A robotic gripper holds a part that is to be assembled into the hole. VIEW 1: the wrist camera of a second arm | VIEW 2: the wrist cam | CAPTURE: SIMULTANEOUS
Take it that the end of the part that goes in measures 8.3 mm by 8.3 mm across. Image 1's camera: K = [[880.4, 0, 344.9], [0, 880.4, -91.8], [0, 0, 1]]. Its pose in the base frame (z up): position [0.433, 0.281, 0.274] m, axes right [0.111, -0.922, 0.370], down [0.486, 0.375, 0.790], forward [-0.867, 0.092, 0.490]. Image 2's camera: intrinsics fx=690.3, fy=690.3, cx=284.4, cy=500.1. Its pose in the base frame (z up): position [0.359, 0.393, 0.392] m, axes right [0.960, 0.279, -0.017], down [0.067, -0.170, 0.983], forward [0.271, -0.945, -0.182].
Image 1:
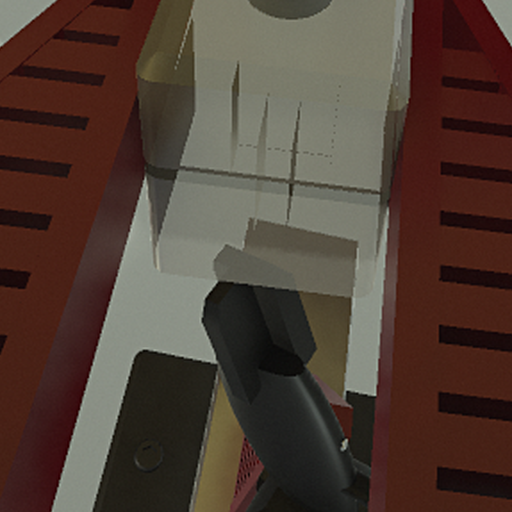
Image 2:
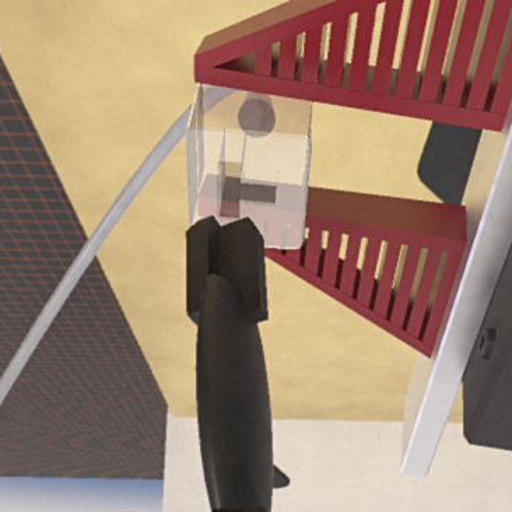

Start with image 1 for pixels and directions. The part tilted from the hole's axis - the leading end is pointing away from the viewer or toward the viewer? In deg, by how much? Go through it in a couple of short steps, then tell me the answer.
Leading end at (230, 276)
30 mm back along its center line: (296, 447)
If it were straight, that would be at (229, 413)
The difference has a component of 40.6 px toward the viewer
At about 9.13 px/mm, that's 40.6 / 9.13 = 4.4 mm
Its rear end leans asin(4.4 / 30) = 8° that way, so its leading end points away from the viewer
Answer: Away, 8°
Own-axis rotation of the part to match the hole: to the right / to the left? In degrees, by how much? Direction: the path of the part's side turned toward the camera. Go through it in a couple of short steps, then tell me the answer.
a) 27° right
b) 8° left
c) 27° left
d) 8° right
Across its leading end, its midline runs from (211, 301) to (248, 253)
Matched to the hole, that would run from (224, 303) to (236, 251)
So it's rolled about 27° to the left
Answer: a
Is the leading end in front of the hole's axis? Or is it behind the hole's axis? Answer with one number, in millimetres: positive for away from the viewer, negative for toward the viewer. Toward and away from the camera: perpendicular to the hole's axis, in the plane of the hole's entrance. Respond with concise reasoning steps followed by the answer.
Image 1: leading end at (230, 276), hole at (277, 192)
Image 2: leading end at (229, 228), hole at (247, 193)
Let g be the gap along the axis, d the offset away from image 1's camera, and s the offset to the right in image 1
s ≈ -4.1 mm
In image 1 it looks 8.1 mm out along the axis: 0.57 g - 0.82 d - 0.04 s = 8.1
In image 2 it looks -1.7 mm across the axis (right is positive): -1.0 d - 0.05 s = -1.7
Solving: g = 16.7 mm, d = 1.9 mm
Answer: +1.9
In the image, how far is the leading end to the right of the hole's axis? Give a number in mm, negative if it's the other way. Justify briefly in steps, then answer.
Leading end at (230, 276), hole at (277, 192)
Gap along the axis ≈ 16.6 mm
Pushed straight in, it lands at (231, 174)
Its miss has a component of 46.7 px to the left
Scale that way ≈ 11.49 px/mm
Offset = 46.7 / 11.49 = 4.1 mm
Answer: -4.1
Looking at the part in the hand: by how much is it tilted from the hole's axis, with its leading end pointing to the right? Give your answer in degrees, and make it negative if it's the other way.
-15
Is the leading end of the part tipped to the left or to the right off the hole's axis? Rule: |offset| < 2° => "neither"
Left
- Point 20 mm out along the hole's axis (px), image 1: (270, 312)
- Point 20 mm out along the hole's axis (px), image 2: (237, 273)
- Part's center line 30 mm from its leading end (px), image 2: (237, 439)
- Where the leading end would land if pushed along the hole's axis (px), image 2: (239, 163)
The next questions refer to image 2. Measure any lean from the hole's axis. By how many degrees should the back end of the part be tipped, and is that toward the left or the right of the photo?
8°, toward the left.
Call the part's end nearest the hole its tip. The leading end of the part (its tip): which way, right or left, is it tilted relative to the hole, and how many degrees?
Left, 8°
